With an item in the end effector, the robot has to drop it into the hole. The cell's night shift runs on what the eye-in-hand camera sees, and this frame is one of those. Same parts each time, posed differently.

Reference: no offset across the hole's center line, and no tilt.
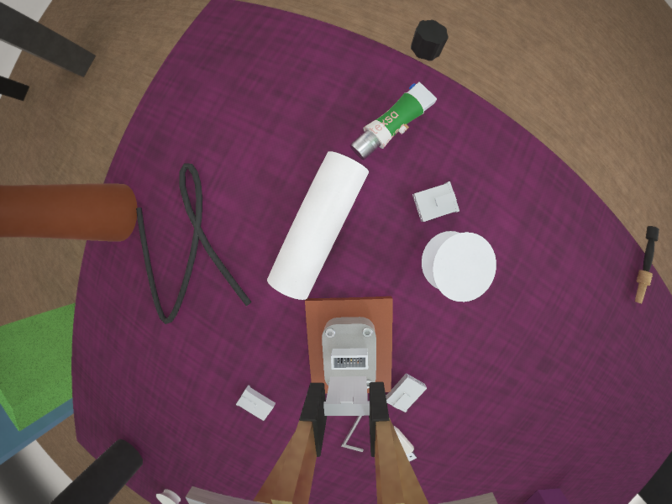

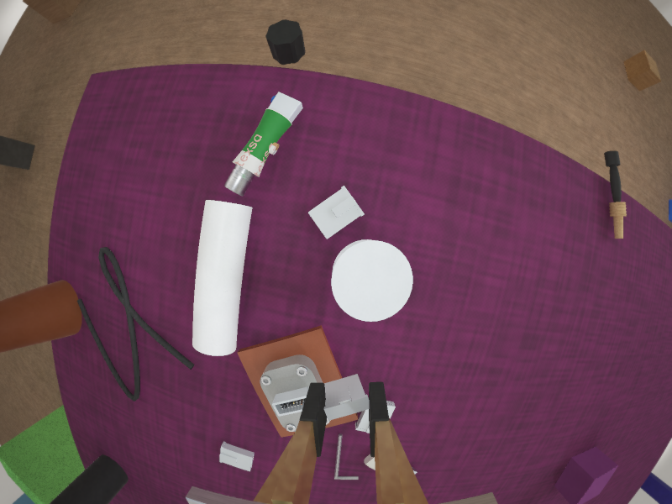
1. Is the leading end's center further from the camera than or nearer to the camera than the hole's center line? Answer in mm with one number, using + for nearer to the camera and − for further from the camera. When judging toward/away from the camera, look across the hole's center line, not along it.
21.3
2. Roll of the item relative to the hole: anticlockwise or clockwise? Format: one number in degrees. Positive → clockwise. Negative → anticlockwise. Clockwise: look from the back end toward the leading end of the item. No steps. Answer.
3
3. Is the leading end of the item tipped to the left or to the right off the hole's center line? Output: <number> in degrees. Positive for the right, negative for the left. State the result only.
-4
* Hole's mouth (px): (292, 406)
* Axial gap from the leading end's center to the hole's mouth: 2.6 mm

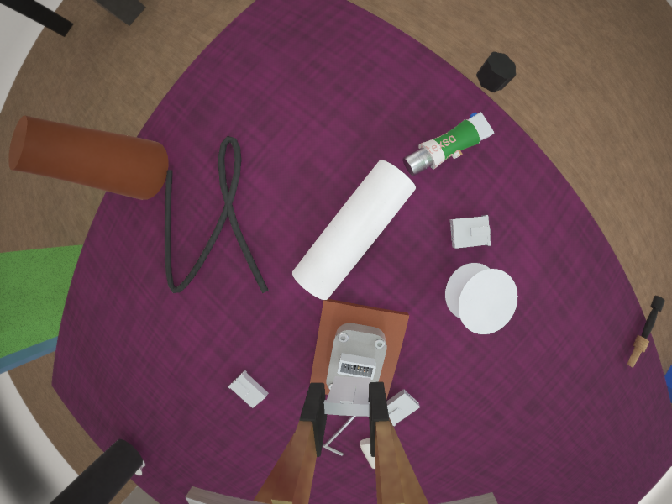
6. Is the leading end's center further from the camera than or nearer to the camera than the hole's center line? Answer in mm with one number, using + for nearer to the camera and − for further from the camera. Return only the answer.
4.6
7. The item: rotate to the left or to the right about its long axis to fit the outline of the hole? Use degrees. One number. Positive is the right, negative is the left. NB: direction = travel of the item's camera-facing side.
12
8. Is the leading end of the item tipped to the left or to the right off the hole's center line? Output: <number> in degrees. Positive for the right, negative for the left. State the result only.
4
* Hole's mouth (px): (356, 370)
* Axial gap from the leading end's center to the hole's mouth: 21.8 mm

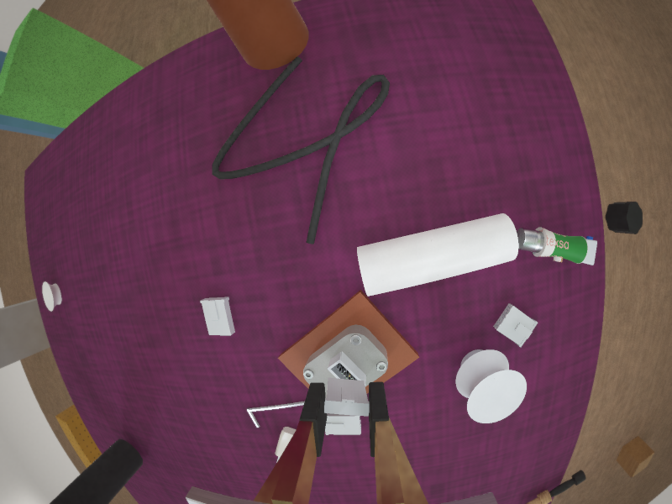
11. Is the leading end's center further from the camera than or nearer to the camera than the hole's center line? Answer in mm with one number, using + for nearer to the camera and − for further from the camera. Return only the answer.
0.1
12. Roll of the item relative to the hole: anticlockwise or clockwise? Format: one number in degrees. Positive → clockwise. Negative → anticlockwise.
-42
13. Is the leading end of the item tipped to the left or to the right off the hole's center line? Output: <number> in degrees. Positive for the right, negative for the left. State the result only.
-6
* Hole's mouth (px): (346, 377)
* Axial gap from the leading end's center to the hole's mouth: 7.4 mm

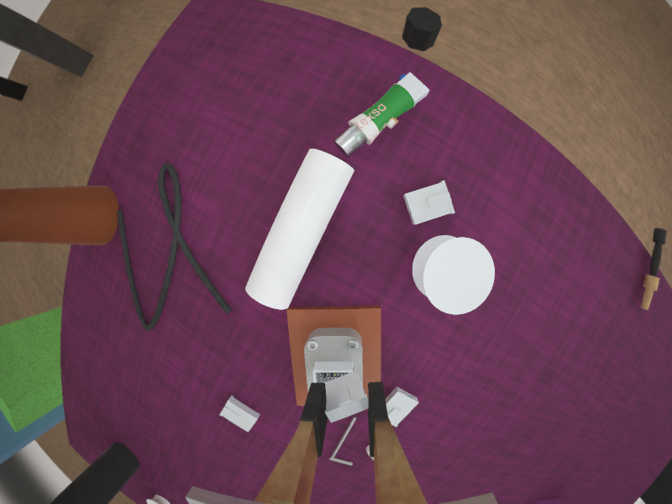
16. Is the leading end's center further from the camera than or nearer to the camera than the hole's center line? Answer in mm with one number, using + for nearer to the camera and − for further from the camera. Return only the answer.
2.6
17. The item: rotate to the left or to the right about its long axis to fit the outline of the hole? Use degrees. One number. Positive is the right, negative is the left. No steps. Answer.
20
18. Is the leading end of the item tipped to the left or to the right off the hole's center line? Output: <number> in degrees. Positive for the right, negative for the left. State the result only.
-10
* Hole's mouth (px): (333, 377)
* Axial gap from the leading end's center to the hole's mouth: 7.1 mm

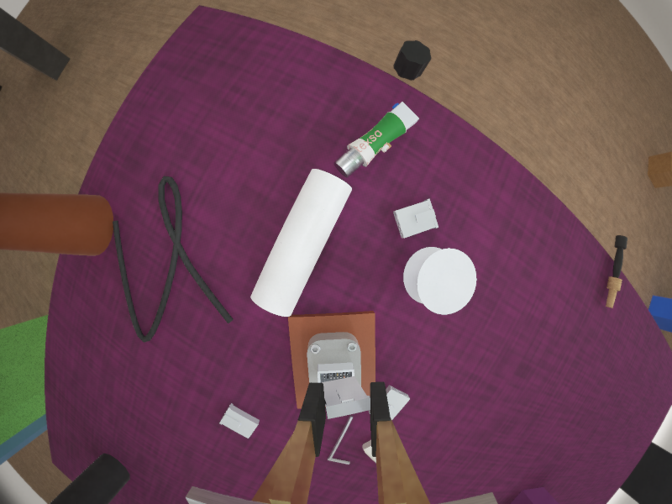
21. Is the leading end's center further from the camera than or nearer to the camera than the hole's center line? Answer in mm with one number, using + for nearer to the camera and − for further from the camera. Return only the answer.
6.7
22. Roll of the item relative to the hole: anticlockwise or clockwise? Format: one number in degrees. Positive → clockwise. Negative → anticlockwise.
-4
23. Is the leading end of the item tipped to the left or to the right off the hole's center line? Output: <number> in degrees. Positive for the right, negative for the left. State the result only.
-9
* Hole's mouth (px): (336, 377)
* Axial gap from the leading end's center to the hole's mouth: 20.6 mm

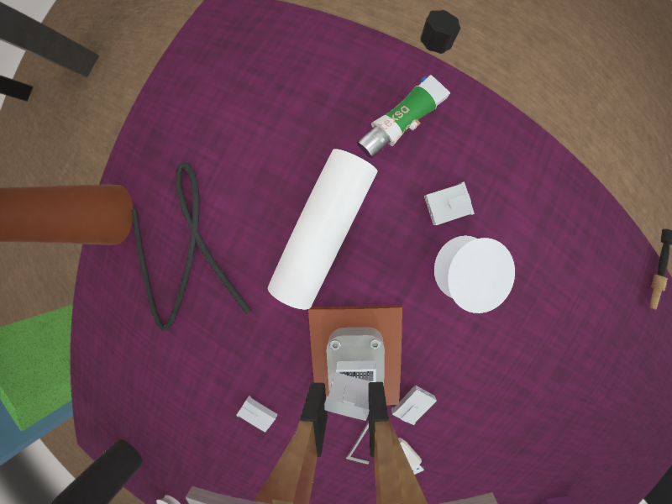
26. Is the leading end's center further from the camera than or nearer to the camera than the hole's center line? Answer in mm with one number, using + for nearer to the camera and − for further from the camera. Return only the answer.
2.1
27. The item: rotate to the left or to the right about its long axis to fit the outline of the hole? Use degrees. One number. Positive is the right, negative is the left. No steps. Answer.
-17
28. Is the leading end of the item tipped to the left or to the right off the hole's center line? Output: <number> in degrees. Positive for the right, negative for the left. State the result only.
2
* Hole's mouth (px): (355, 376)
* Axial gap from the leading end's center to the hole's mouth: 8.7 mm

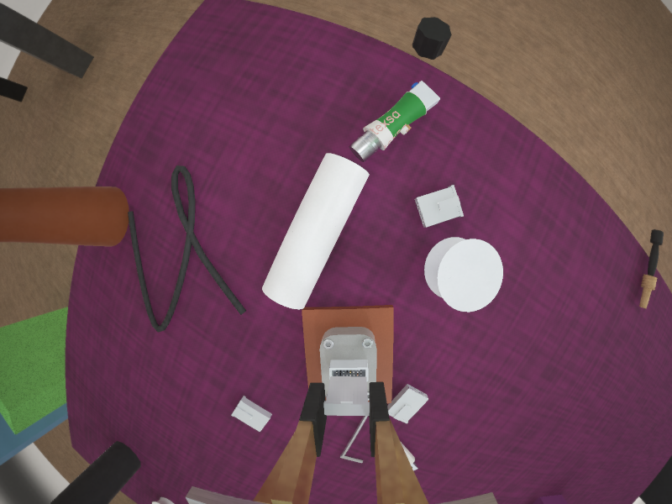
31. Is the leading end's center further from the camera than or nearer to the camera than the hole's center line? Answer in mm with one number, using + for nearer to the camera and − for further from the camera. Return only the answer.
3.0
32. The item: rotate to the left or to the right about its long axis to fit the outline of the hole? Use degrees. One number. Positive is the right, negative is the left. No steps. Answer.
-2
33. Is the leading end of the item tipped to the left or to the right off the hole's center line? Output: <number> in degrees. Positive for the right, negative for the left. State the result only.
0
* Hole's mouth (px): (348, 375)
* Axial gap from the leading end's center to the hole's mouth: 12.1 mm
